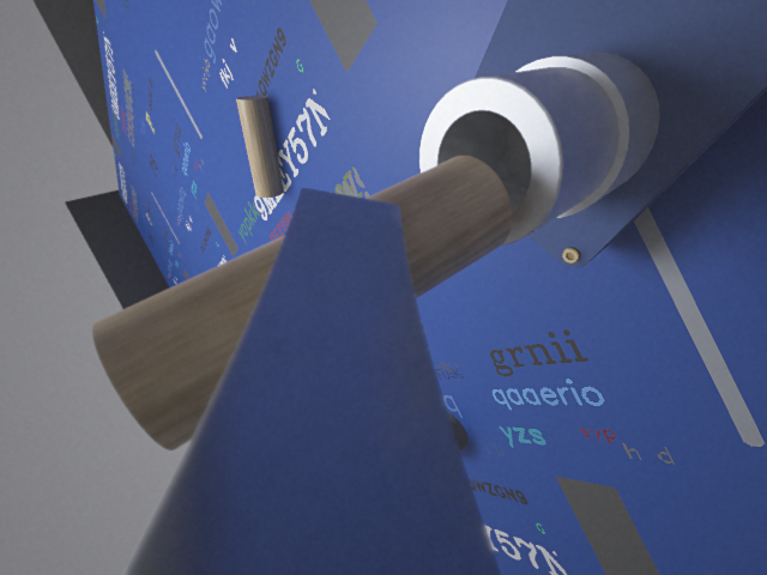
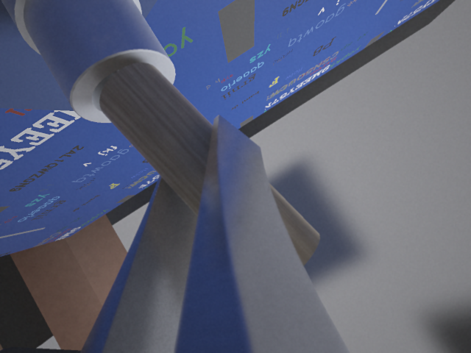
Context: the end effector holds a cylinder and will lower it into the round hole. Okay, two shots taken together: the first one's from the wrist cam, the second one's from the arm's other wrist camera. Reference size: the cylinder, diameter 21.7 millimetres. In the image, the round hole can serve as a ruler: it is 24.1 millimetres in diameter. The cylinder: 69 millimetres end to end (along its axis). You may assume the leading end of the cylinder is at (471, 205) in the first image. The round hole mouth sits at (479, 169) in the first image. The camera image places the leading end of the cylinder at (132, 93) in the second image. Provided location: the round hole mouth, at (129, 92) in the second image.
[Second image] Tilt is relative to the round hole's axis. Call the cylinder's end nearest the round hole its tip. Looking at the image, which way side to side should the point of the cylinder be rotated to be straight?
Right
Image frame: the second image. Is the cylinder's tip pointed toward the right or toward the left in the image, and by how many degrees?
Toward the left, 11°
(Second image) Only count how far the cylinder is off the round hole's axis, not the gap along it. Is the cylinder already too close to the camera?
Yes
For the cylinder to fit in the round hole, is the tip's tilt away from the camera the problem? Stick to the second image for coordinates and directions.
Yes
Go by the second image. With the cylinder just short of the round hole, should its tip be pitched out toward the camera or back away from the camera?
Out toward the camera
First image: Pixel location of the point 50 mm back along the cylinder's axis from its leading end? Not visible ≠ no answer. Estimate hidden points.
(260, 319)
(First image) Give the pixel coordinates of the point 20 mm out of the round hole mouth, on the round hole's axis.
(418, 192)
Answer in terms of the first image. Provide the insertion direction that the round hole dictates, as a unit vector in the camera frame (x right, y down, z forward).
[0.72, -0.40, 0.57]
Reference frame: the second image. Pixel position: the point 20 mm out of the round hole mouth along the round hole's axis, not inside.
(158, 140)
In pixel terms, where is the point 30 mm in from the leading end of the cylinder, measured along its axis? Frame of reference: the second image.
(196, 160)
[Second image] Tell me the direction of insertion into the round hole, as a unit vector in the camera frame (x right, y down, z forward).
[-0.53, -0.85, 0.07]
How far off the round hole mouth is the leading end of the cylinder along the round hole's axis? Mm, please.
5.0 mm
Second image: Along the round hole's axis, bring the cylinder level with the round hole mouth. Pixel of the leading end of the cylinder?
(124, 80)
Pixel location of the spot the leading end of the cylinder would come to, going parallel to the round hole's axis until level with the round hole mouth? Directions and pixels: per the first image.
(484, 199)
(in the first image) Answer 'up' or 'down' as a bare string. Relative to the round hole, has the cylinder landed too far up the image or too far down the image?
down
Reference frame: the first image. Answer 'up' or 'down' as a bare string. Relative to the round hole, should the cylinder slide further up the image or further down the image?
up
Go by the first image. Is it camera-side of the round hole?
No.
